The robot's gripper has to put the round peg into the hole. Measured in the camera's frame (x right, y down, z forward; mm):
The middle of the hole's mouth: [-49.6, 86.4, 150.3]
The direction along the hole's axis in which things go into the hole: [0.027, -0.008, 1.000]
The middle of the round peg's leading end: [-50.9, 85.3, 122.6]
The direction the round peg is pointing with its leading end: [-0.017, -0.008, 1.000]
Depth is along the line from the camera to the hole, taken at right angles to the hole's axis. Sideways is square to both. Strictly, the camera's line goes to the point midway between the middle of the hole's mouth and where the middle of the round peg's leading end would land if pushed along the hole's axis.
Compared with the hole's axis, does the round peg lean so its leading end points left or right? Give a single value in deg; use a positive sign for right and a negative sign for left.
-2
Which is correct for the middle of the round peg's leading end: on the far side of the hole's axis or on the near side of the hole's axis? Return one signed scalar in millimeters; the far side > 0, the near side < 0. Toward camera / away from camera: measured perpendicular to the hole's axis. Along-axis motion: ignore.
-1
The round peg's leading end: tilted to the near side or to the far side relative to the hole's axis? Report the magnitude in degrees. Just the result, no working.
Far side, 1°
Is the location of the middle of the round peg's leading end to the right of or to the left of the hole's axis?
Left
